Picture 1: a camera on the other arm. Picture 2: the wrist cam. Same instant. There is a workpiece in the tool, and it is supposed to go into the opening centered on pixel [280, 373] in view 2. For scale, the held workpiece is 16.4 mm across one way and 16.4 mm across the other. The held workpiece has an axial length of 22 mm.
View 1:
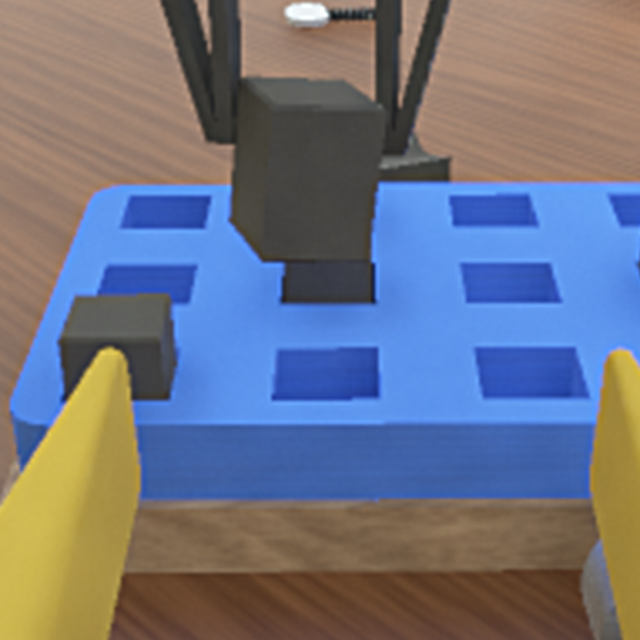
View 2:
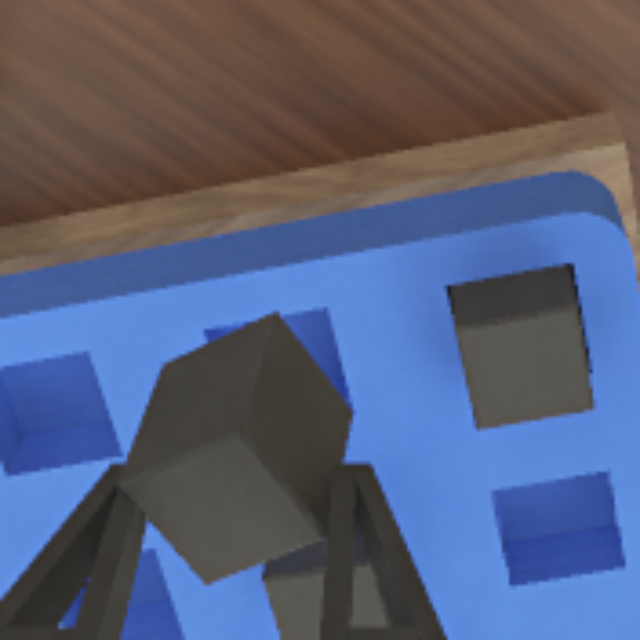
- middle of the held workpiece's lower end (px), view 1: [297, 243]
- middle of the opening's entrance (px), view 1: [326, 373]
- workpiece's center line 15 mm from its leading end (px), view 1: [307, 141]
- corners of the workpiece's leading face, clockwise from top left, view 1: [232, 226], [328, 225], [364, 261], [262, 262]
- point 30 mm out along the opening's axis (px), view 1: [324, 205]
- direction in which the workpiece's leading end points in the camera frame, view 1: [-0.12, 0.88, 0.46]
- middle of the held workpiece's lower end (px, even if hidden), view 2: [259, 385]
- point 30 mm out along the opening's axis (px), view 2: [261, 498]
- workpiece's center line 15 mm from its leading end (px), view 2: [235, 469]
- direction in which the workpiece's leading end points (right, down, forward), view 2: [0.09, -0.52, 0.85]
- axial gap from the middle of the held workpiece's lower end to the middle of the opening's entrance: 30.8 mm
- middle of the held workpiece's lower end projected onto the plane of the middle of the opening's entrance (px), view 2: [279, 268]
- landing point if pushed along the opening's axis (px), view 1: [302, 423]
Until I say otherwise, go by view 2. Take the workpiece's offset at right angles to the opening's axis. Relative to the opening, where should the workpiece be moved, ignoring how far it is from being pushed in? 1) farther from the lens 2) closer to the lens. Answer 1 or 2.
1
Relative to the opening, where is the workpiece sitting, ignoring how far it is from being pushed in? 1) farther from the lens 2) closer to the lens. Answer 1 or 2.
2
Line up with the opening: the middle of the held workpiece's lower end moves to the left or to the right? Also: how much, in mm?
2.4 mm right
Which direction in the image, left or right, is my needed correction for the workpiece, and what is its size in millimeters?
Right, 2.4 mm
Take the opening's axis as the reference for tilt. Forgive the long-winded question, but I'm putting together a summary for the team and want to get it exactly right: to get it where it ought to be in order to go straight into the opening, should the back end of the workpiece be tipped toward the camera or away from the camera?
Toward
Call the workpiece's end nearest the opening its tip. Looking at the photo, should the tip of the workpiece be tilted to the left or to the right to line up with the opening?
To the left.
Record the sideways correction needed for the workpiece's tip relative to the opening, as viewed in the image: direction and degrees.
Left, 4.2°
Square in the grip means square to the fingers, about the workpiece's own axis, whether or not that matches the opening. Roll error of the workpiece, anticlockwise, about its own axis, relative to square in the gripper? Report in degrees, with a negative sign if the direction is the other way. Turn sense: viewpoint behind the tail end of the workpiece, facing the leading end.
31.5
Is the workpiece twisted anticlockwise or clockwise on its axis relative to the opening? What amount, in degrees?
19.6 degrees anticlockwise
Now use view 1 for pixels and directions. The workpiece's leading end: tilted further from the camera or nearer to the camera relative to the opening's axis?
nearer
